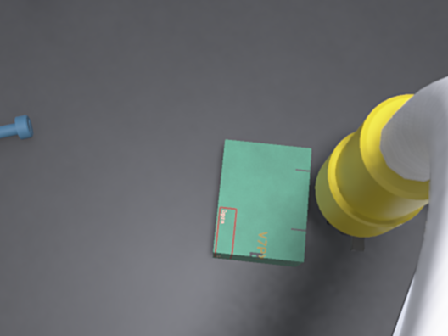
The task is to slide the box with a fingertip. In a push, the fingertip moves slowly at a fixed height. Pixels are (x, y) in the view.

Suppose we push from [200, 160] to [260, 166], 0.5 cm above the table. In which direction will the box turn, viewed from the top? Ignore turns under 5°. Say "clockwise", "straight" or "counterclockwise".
clockwise
